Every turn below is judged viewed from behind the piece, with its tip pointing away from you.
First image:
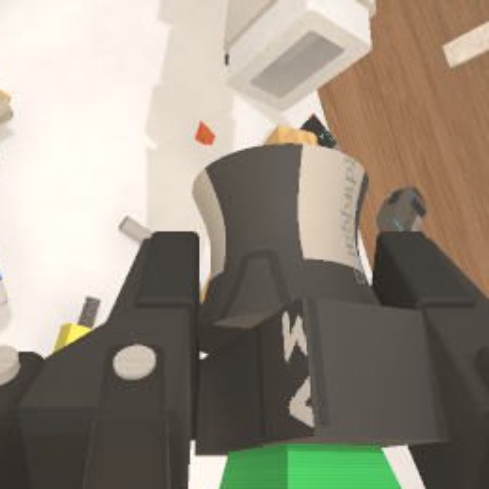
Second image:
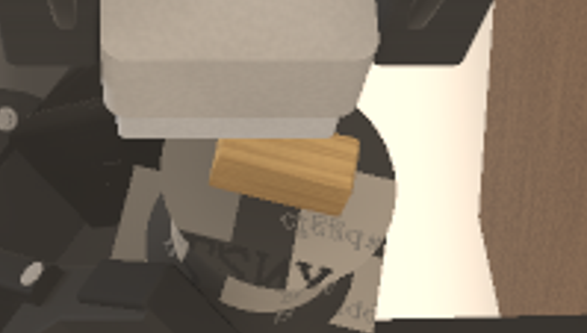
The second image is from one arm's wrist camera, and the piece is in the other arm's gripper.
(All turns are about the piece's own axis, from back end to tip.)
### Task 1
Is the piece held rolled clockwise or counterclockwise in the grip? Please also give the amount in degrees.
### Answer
clockwise, 20.2 degrees
